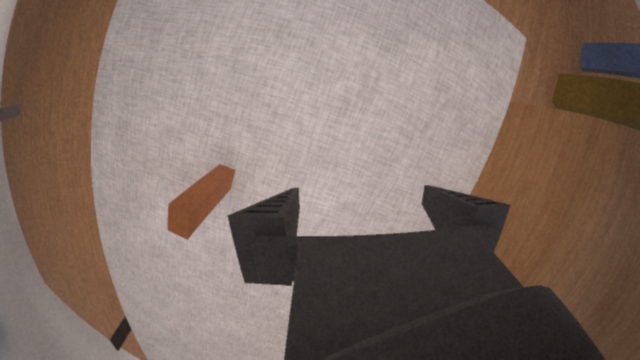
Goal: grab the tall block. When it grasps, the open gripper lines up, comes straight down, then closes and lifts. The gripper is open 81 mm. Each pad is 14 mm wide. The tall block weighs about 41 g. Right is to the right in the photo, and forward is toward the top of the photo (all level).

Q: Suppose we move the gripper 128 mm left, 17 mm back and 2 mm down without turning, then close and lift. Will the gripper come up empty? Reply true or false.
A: false
